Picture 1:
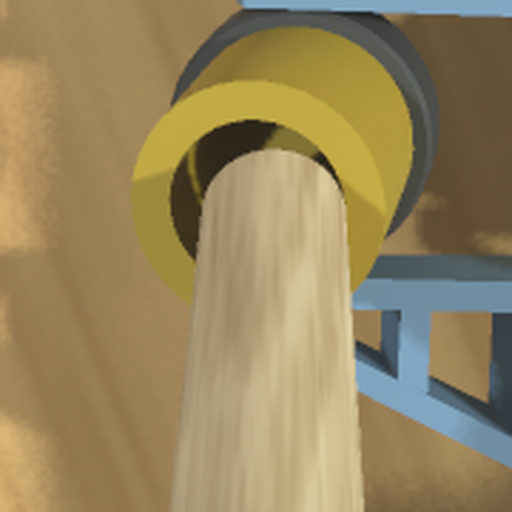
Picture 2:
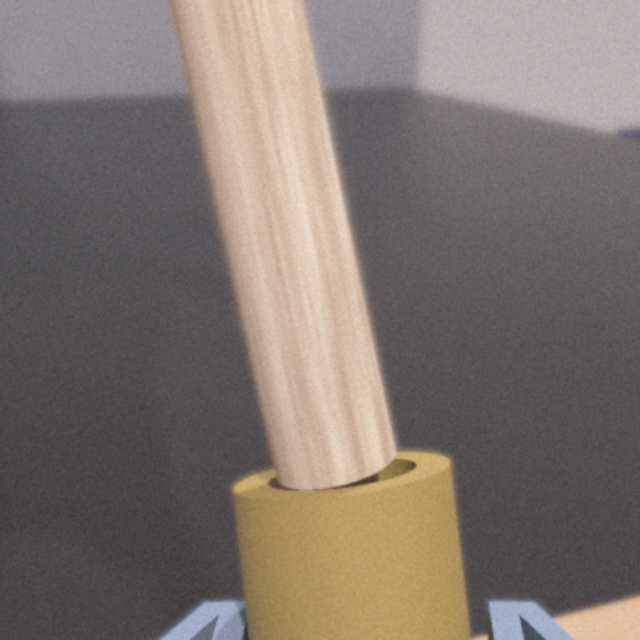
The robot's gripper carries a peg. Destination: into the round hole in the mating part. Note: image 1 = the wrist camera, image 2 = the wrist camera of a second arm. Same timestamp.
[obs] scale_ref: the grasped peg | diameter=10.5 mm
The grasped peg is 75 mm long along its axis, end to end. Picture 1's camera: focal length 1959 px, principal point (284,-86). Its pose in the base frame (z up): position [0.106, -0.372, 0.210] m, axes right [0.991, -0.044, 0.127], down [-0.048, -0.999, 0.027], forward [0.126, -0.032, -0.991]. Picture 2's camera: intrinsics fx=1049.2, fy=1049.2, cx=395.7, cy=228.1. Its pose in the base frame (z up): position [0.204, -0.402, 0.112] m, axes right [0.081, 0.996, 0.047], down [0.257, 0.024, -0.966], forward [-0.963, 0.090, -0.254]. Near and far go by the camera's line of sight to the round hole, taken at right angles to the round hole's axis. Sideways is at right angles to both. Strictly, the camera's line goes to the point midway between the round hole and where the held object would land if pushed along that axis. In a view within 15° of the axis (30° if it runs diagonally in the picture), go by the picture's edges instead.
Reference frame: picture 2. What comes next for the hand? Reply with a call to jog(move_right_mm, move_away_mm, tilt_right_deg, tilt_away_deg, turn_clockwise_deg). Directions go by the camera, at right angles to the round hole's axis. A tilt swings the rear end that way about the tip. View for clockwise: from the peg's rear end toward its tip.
jog(0.4, 1.4, 6, 10, 0)
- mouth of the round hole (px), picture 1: (256,206)
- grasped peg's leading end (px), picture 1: (273,216)
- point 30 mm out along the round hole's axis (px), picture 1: (157,369)
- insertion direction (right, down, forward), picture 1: [0.18, -0.17, 0.97]
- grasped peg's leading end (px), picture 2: (336,463)
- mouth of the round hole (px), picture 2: (342,473)
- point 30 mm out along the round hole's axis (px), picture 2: (305,132)
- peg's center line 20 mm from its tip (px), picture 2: (287,237)
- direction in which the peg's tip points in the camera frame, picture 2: [0.20, 0.97, 0.13]
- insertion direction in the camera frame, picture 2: [0.11, 0.99, -0.05]
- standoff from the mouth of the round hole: 1.1 mm
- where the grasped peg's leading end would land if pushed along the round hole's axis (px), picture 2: (338,477)
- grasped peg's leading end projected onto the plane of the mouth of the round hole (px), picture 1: (276,211)
